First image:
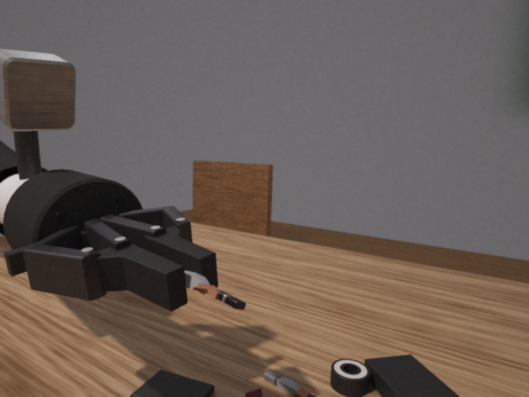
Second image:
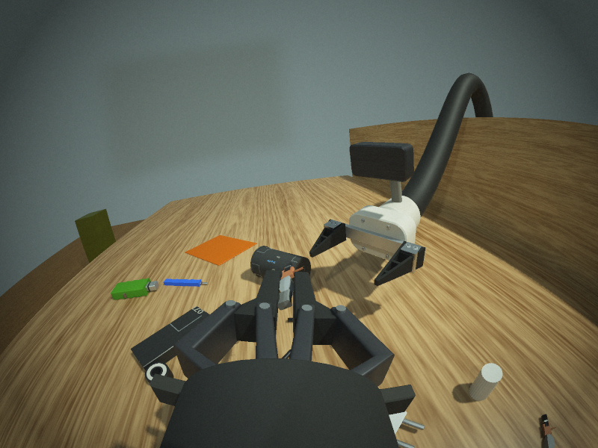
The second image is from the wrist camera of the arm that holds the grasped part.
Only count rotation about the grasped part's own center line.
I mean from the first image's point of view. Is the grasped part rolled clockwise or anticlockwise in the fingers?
clockwise
